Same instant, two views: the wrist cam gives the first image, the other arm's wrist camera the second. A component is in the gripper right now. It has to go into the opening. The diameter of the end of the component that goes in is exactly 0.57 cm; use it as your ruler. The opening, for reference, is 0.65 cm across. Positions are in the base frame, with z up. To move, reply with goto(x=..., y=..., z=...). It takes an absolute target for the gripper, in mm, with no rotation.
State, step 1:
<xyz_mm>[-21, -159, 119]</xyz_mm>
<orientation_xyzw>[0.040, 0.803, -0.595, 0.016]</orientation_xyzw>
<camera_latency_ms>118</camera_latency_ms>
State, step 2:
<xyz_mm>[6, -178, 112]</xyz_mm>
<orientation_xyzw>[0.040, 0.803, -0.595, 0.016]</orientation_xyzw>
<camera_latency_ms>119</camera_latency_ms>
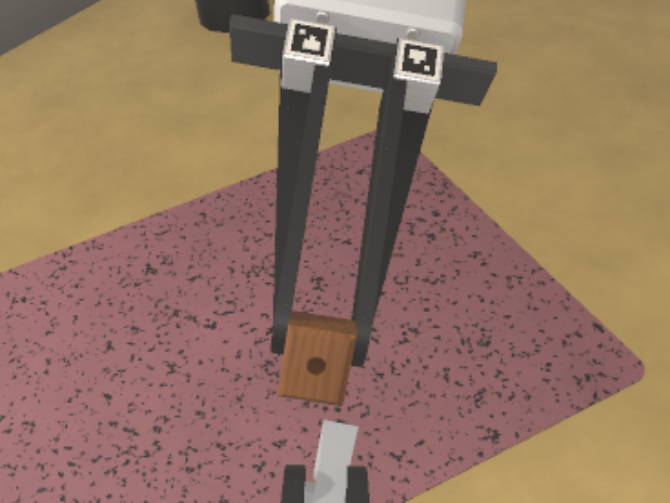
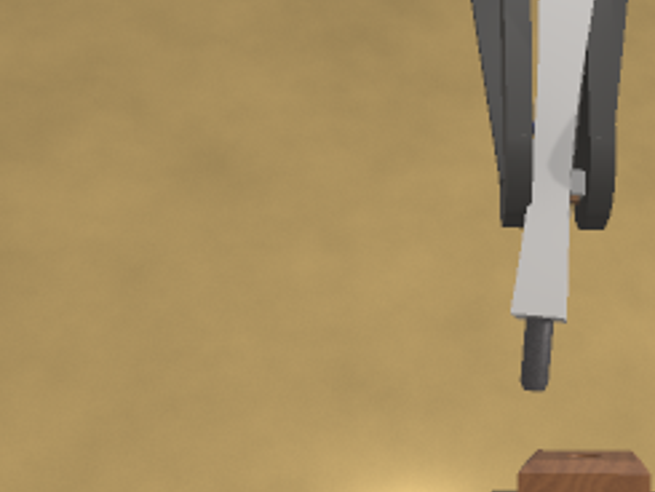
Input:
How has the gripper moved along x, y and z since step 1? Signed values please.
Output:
[27, -19, -7]
